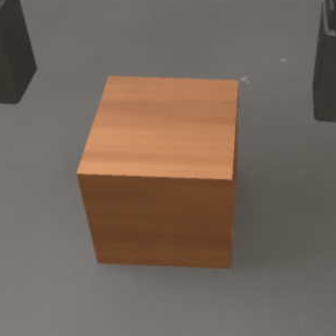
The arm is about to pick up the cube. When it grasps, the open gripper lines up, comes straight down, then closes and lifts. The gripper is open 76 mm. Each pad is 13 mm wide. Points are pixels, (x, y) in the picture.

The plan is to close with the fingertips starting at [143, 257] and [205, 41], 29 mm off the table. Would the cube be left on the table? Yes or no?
No
